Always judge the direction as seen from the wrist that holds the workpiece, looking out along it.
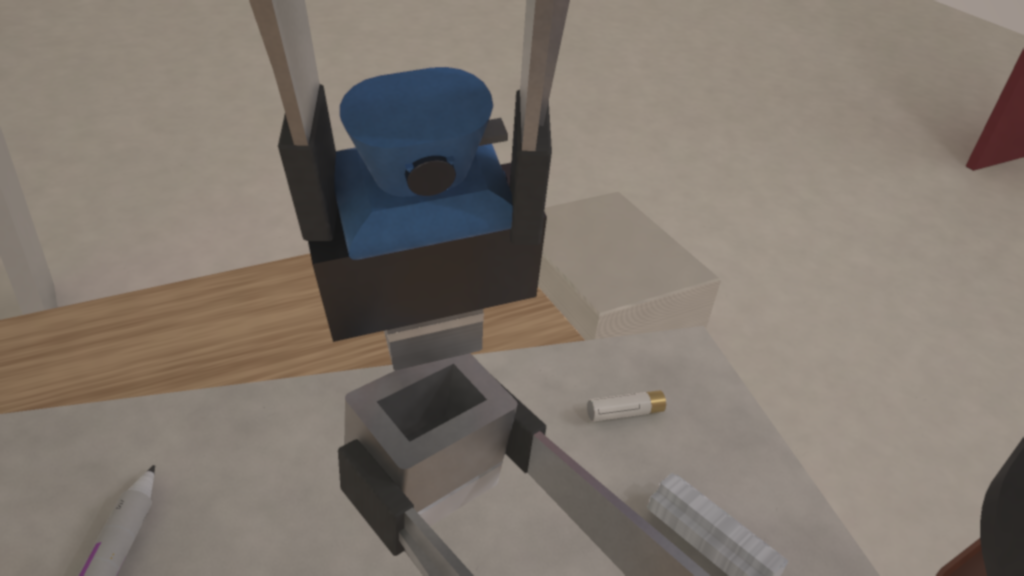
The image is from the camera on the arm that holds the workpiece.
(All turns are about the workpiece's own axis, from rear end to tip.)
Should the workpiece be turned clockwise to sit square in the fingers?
Yes
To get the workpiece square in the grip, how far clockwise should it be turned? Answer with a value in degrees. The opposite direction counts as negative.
16
